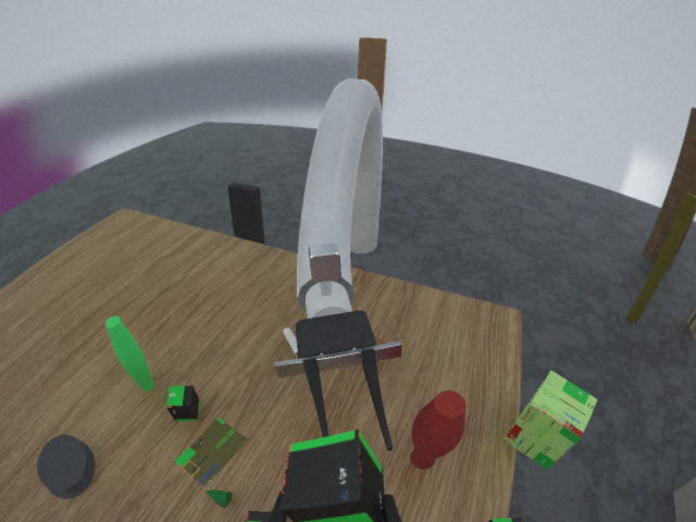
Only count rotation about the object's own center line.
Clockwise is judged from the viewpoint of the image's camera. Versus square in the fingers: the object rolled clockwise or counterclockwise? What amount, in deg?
24° counterclockwise

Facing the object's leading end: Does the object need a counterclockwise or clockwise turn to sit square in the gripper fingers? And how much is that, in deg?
24° counterclockwise

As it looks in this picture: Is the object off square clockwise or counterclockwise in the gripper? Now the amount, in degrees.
24° counterclockwise
